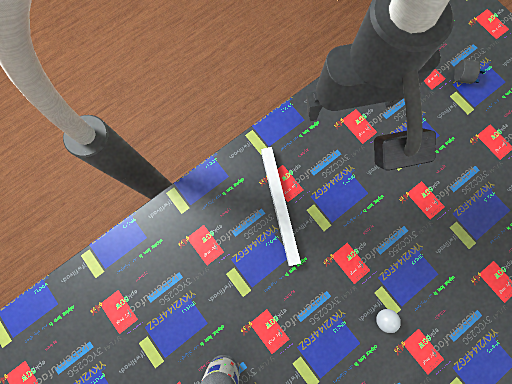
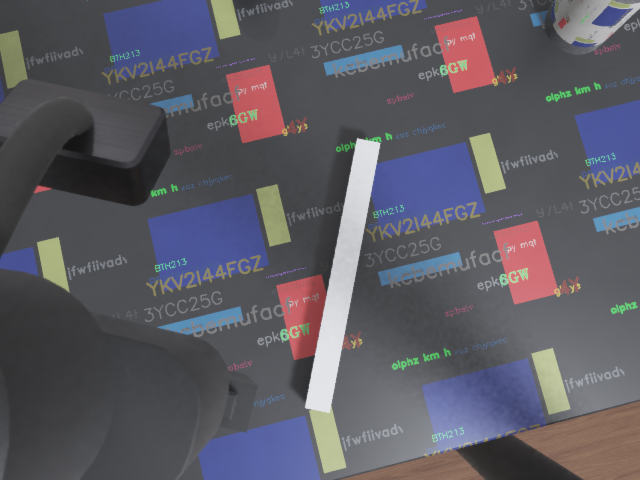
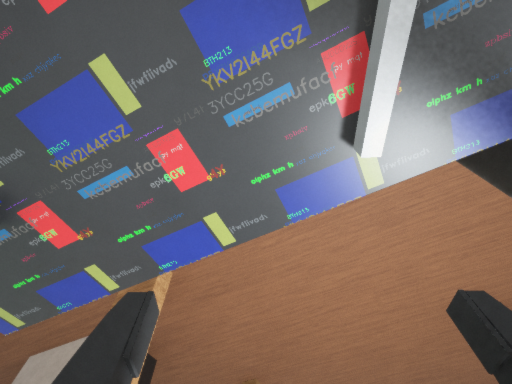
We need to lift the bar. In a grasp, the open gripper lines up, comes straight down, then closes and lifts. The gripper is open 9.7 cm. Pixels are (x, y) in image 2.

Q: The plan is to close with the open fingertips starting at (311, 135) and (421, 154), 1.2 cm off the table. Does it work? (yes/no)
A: yes
